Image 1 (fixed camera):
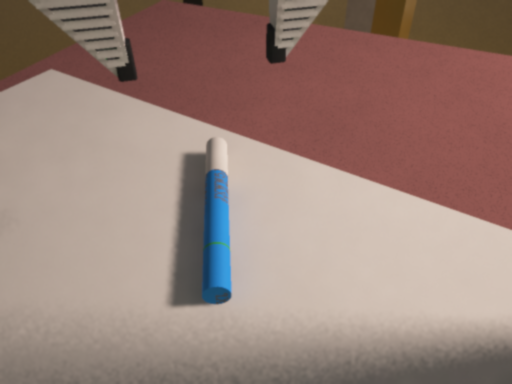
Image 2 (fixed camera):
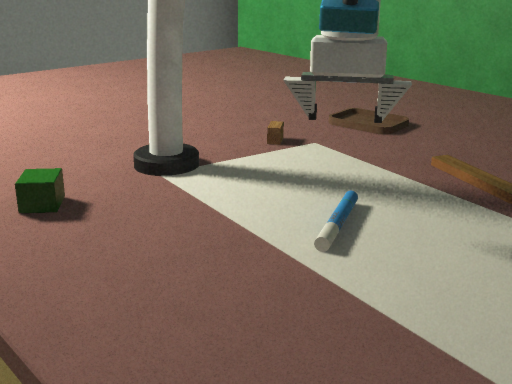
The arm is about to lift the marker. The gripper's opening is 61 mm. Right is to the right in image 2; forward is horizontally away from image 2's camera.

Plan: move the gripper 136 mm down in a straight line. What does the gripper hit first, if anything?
The table
